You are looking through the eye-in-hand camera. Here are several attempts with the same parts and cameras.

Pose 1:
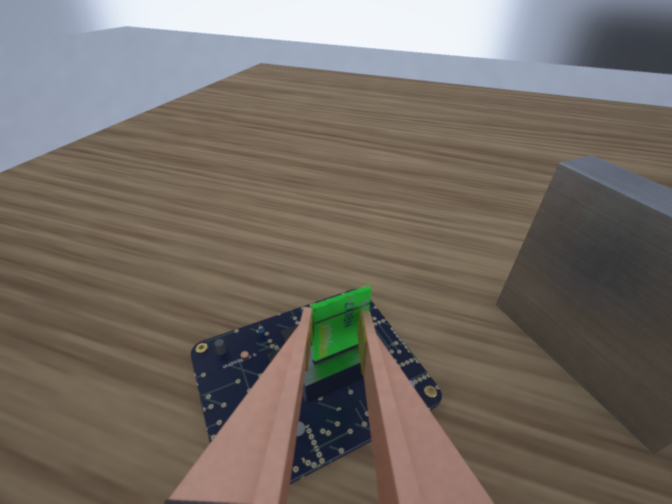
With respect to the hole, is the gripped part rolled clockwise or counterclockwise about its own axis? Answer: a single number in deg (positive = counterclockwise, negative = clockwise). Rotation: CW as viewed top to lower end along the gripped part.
0

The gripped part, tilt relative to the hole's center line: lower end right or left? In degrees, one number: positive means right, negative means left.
0

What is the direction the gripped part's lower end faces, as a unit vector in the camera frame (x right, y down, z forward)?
[-0.03, 0.78, 0.63]

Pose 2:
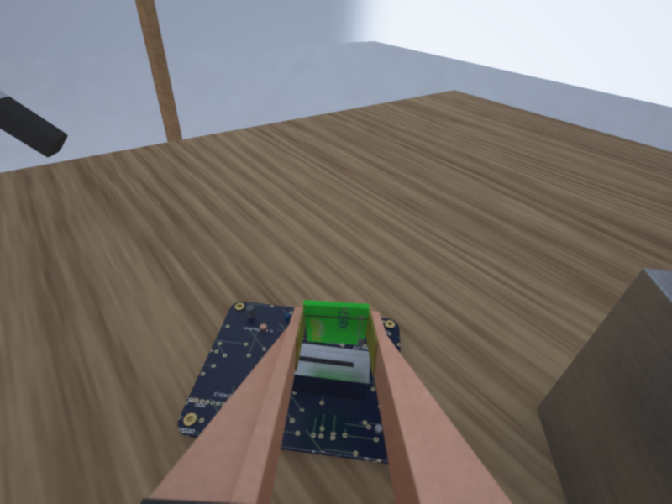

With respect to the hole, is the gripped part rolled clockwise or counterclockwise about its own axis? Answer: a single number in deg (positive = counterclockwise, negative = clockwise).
2

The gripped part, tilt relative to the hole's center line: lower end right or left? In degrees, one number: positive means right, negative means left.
2

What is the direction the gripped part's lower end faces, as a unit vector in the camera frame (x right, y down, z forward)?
[0.00, 0.62, 0.79]

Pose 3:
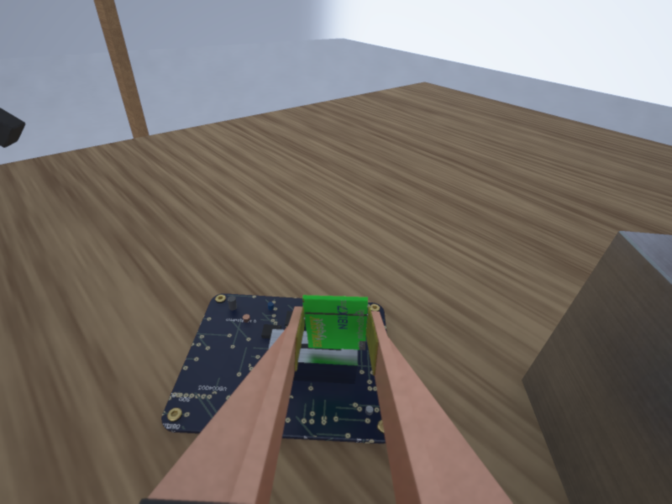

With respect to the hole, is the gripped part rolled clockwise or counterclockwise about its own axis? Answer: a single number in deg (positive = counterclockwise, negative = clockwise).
-2

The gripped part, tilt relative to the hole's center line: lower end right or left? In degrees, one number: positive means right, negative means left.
5

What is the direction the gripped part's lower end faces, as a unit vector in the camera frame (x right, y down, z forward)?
[0.02, 0.74, 0.67]

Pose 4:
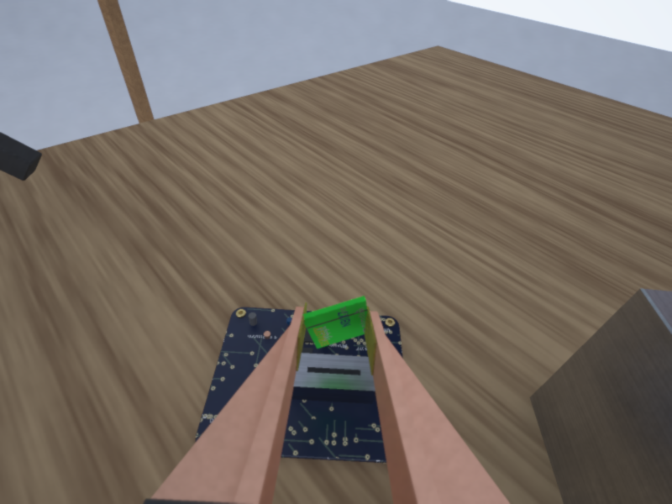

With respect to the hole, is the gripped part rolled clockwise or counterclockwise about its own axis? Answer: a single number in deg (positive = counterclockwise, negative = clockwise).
17

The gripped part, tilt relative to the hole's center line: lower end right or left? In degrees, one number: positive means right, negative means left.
9

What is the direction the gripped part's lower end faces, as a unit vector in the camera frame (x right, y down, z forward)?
[0.12, 0.55, 0.83]

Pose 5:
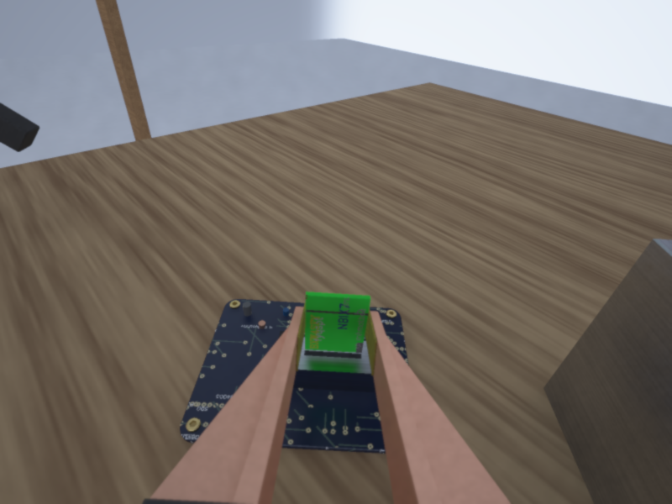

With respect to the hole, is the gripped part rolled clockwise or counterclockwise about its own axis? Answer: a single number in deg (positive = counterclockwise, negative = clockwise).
0

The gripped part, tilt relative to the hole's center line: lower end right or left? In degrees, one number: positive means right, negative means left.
0

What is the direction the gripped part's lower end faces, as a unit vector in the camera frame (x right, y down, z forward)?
[-0.06, 0.79, 0.61]

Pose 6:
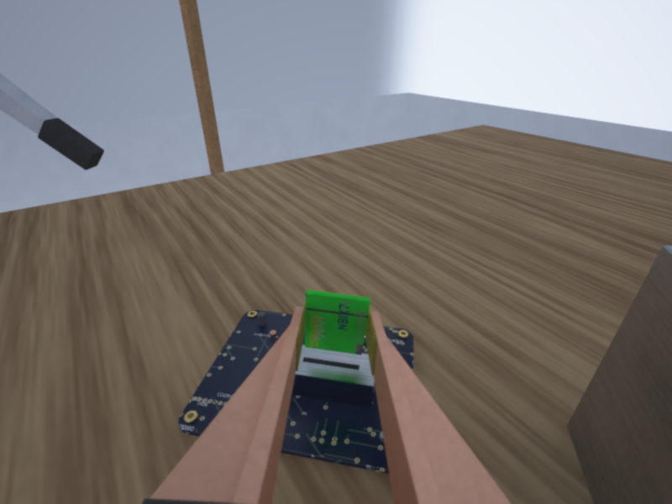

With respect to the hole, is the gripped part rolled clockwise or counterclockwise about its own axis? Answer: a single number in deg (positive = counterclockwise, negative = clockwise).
4

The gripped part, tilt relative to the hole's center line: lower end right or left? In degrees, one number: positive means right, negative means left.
-3

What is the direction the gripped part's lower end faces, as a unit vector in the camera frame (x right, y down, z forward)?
[-0.06, 0.79, 0.61]

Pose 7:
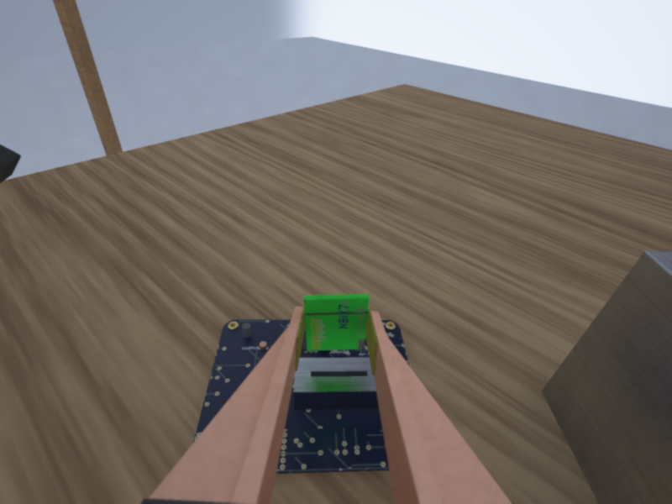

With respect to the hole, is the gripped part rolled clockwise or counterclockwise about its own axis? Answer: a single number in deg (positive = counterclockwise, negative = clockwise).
0

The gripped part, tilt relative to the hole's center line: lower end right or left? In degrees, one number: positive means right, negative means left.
3

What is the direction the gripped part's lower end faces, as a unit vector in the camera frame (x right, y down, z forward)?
[-0.01, 0.76, 0.65]
